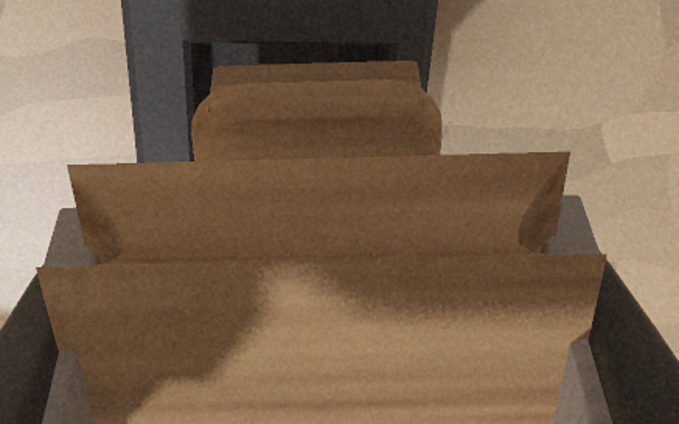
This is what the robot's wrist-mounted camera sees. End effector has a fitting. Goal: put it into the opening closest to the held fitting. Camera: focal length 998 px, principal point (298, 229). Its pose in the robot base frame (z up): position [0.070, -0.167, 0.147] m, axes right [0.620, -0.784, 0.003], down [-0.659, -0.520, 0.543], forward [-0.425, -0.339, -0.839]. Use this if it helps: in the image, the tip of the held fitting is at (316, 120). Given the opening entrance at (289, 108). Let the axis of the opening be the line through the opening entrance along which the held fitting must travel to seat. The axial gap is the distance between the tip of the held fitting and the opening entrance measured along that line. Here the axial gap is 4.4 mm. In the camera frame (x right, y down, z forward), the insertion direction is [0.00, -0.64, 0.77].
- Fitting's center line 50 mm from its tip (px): (323, 392)
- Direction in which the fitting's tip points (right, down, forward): [0.00, -0.64, 0.77]
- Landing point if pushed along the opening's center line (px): (315, 103)

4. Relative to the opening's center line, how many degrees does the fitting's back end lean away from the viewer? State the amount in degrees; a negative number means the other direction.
0

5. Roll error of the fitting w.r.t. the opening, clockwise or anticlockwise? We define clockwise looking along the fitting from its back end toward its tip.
Anticlockwise

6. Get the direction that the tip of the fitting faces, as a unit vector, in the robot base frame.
[0.10, 0.07, -0.99]

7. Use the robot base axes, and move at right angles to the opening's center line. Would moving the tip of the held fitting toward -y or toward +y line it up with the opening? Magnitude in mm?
+y, 2.4 mm

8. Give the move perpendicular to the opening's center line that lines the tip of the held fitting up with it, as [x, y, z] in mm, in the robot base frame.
[-3.1, 2.4, -0.1]

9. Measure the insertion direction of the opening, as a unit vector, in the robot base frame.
[0.10, 0.07, -0.99]

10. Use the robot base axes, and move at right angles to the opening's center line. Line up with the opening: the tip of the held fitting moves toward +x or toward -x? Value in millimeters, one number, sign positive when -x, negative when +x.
3.1
